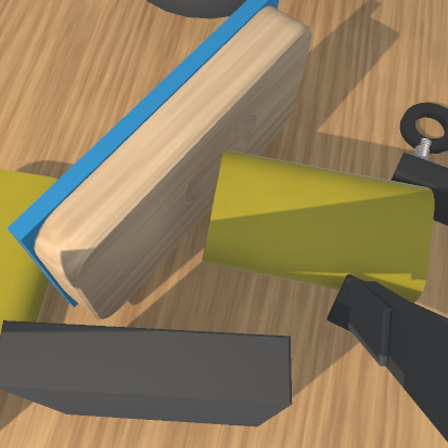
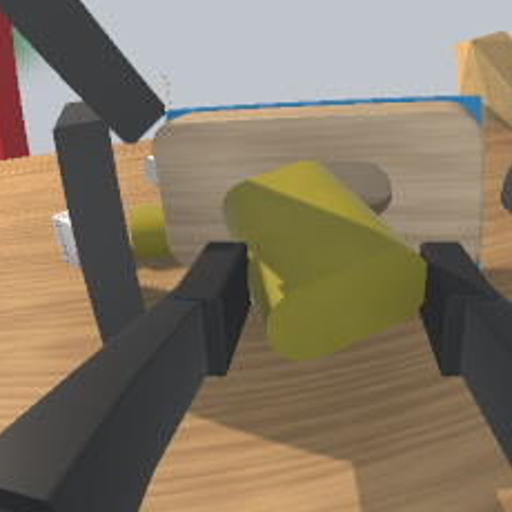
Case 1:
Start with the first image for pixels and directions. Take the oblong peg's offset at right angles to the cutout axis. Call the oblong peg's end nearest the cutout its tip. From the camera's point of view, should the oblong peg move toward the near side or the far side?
Toward the far side.
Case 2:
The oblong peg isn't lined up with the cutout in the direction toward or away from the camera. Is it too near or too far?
Too near
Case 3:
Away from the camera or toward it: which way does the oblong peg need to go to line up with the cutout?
away
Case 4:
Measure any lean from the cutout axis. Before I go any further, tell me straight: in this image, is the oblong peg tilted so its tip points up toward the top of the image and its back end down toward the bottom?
No
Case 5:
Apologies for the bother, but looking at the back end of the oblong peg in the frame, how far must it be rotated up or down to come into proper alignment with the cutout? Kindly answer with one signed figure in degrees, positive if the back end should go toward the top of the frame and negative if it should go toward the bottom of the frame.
-24°
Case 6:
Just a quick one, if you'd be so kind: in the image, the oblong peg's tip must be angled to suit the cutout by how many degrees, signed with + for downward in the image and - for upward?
-24°
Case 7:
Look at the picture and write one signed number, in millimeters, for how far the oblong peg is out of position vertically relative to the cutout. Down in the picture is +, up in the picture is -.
+15 mm
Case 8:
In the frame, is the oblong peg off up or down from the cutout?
down
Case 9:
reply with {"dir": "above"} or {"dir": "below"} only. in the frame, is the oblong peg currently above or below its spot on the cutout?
{"dir": "below"}
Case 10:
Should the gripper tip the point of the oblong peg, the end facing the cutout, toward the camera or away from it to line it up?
Away from it
